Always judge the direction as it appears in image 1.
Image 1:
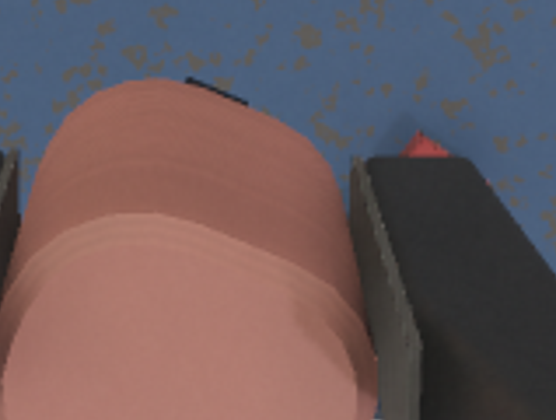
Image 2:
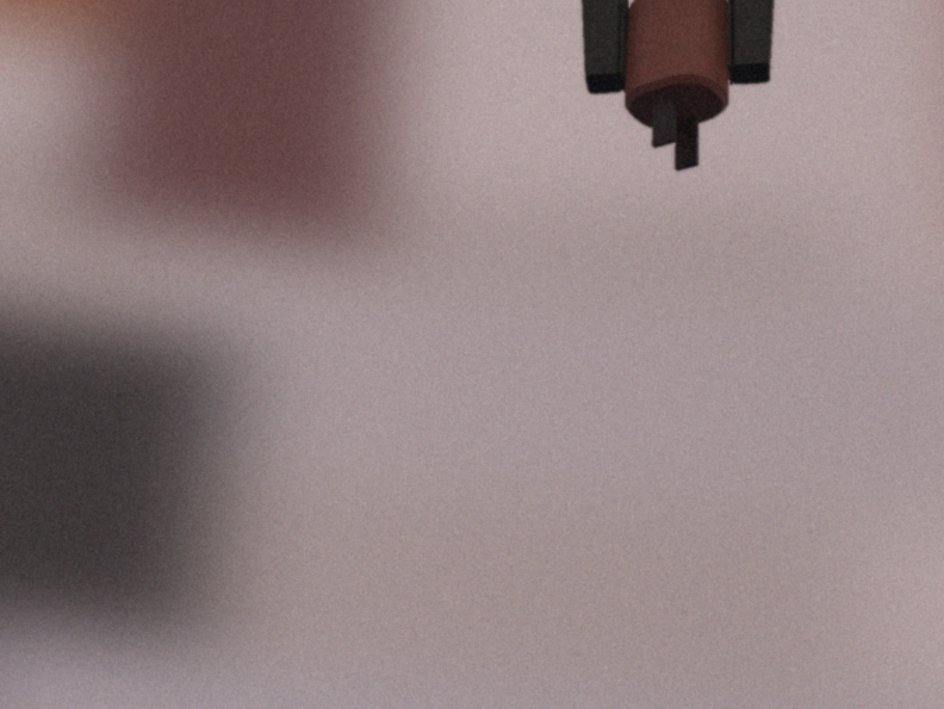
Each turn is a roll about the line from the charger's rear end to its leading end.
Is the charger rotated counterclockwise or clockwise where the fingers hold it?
Clockwise

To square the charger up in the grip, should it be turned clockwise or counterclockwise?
Counterclockwise
